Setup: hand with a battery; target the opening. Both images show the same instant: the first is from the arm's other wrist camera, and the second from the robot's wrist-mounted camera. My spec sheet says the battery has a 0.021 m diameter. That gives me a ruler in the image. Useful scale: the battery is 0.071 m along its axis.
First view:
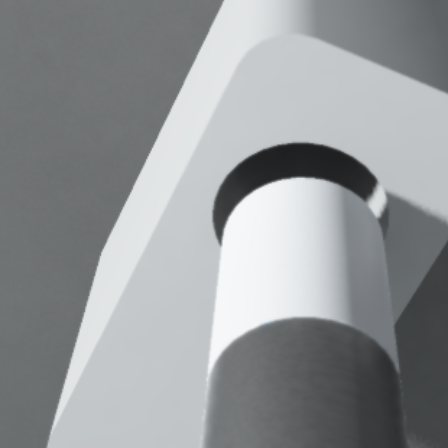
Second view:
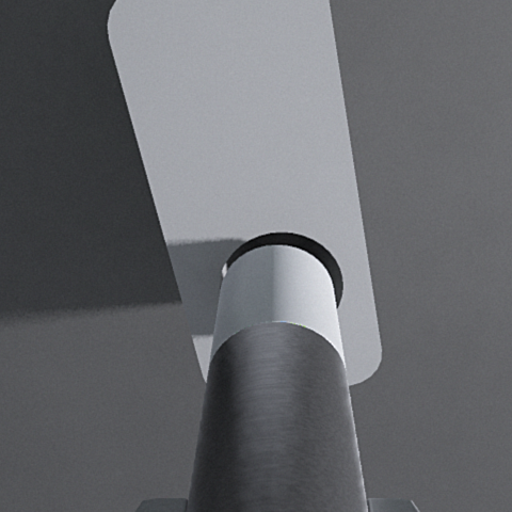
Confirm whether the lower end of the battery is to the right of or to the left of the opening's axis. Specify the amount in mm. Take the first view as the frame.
right, 0.3 mm
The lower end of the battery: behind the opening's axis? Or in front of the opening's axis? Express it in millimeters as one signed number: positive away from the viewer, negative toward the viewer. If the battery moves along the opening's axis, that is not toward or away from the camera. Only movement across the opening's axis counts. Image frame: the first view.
1.2
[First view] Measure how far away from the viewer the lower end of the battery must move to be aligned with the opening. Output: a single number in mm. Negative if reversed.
-1.2
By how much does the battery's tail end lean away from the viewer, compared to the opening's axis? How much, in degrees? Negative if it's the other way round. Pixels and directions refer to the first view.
-0.1
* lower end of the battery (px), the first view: [303, 243]
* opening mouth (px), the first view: [300, 218]
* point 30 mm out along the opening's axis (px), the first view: [301, 395]
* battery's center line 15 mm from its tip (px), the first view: [303, 327]
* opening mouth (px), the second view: [281, 287]
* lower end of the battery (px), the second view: [276, 294]
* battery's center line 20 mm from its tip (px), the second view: [277, 360]
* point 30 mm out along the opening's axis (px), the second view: [282, 390]
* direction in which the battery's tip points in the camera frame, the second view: [0.00, -0.38, 0.93]
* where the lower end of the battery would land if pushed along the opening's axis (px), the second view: [276, 284]
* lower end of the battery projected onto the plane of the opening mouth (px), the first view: [302, 225]
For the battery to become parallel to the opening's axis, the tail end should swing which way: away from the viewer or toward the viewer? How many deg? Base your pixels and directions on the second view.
toward, 0.1°
